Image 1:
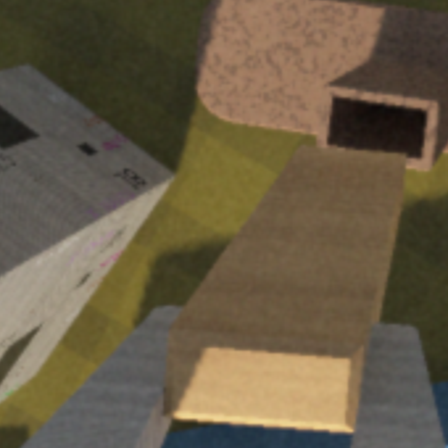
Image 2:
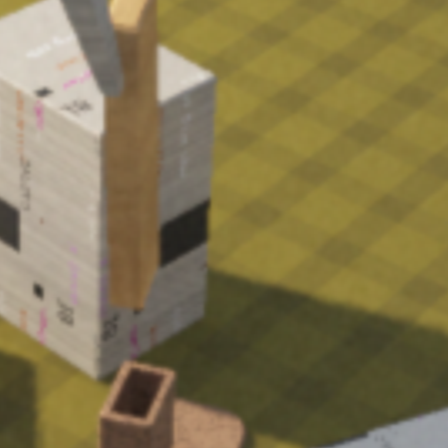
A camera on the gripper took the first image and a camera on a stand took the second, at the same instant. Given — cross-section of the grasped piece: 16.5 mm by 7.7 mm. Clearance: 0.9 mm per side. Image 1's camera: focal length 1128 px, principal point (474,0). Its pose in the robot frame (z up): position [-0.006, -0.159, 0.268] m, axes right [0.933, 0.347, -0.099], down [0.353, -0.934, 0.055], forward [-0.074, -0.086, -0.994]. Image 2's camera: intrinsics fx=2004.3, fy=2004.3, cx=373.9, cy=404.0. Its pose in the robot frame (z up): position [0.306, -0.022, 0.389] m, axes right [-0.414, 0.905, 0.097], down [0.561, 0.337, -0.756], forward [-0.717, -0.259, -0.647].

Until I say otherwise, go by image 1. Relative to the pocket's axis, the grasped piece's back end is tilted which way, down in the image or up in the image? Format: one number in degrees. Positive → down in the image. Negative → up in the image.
1
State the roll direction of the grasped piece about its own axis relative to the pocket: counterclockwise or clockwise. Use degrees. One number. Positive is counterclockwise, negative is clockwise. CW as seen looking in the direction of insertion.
2
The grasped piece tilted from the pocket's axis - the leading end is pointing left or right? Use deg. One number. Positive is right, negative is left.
-6
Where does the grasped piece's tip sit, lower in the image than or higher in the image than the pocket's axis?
Lower
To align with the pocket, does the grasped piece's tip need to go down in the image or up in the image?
Up
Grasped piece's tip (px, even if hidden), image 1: (352,172)
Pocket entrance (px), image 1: (377,127)
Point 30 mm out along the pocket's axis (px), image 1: (342,158)
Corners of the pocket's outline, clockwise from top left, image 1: (332,95), (428,109), (422,159), (326,145)
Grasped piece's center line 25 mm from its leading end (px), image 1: (334,213)
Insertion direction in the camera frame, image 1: [0.10, -0.05, 0.99]
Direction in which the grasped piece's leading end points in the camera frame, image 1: [-0.01, -0.07, 1.00]
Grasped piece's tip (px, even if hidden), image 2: (134,287)
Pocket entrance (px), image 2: (138,392)
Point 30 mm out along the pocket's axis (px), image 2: (140,297)
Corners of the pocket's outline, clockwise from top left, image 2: (130,366), (167,374), (146,419), (108,411)
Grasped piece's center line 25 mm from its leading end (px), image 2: (133,207)
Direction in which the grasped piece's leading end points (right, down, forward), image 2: [-0.08, 0.68, 0.73]
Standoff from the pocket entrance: 35.0 mm
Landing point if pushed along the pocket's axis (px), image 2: (131,399)
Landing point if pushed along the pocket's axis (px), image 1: (391,134)
